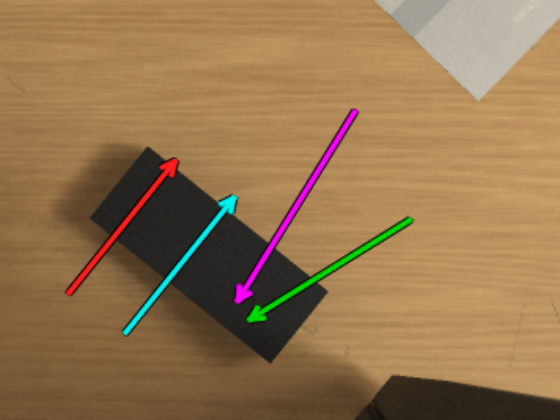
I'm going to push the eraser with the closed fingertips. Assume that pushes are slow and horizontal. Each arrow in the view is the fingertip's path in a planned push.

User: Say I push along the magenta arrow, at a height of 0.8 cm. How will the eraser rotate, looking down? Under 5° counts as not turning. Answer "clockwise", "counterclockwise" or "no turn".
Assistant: clockwise
